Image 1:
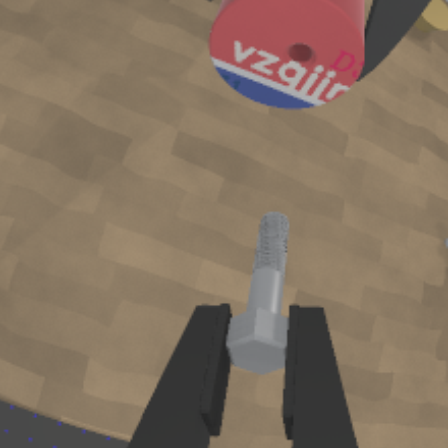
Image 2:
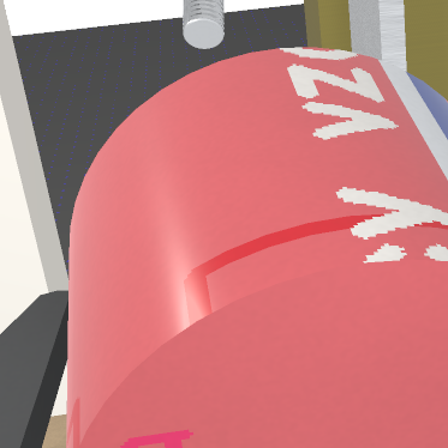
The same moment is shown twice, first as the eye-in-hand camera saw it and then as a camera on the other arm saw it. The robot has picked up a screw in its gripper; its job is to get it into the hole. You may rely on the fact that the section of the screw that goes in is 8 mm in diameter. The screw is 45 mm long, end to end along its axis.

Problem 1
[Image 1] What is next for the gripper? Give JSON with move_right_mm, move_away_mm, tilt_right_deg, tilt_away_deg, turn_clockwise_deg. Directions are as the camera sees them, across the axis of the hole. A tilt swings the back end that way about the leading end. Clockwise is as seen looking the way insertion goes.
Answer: {"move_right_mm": 0.2, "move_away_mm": -0.1, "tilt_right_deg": 0, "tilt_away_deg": 22, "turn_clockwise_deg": 0}
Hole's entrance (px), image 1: (299, 56)
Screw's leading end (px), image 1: (274, 222)
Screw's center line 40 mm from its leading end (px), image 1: (260, 338)
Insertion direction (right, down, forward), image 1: [0.06, -0.82, 0.58]
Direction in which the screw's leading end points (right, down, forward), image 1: [-0.01, -0.55, 0.84]
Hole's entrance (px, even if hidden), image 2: (253, 235)
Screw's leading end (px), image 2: (203, 34)
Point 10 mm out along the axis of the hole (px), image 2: (243, 197)
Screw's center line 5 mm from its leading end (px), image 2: (203, 16)
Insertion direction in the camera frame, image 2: [0.20, 0.60, -0.77]
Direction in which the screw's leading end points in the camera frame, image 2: [0.07, 0.85, -0.52]
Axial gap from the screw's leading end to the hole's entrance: 70.0 mm
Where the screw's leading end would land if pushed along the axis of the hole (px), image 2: (254, 236)
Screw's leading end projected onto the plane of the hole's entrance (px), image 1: (299, 56)
